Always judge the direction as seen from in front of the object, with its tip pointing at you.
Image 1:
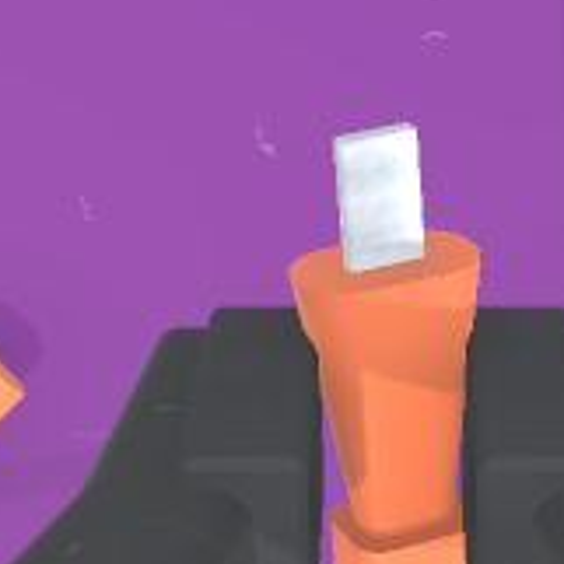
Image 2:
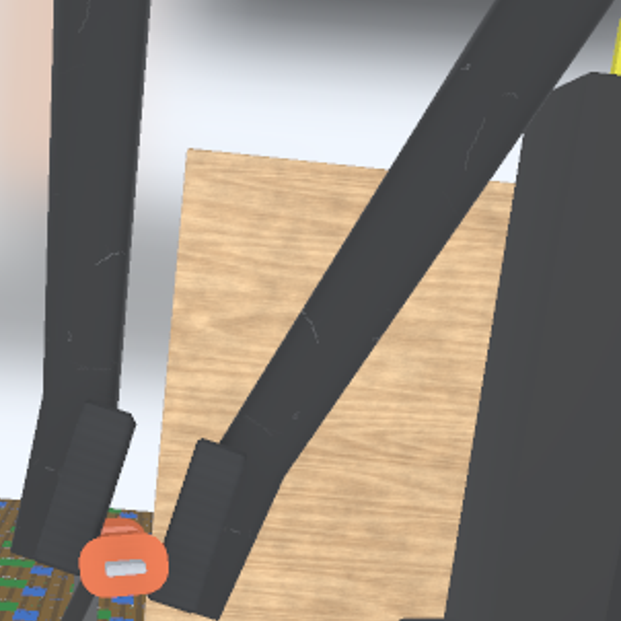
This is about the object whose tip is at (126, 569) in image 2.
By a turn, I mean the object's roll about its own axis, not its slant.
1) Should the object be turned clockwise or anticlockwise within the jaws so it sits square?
Clockwise
